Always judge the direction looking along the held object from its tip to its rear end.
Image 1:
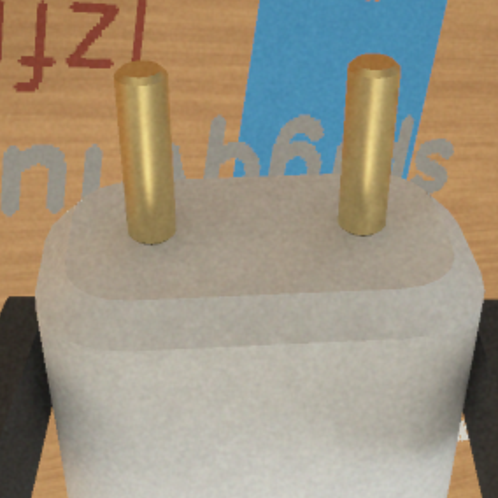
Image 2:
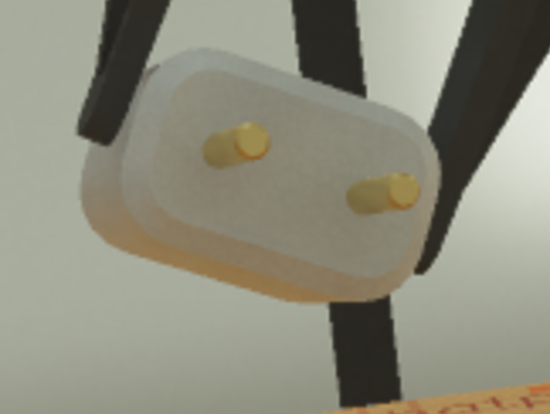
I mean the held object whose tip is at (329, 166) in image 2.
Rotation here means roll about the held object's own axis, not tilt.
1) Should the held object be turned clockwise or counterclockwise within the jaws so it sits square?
Clockwise
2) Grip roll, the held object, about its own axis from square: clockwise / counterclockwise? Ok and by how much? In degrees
Counterclockwise, 4.6°
